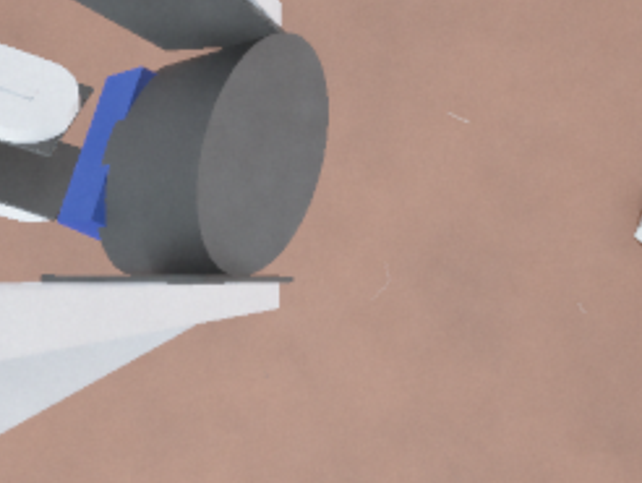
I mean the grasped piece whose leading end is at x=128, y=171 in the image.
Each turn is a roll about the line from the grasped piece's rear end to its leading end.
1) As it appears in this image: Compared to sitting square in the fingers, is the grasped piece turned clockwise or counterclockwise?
clockwise
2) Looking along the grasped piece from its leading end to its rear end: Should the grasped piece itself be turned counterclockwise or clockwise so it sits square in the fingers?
clockwise
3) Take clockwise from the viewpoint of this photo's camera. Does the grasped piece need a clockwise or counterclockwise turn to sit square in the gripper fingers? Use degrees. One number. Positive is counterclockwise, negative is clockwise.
20
